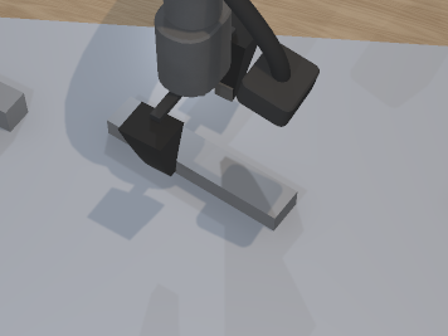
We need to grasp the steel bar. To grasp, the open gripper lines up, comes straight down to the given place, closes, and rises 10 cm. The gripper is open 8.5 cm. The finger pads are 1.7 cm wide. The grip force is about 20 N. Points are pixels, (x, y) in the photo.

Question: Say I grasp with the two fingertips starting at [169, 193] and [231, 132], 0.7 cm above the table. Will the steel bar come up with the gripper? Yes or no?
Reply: Yes
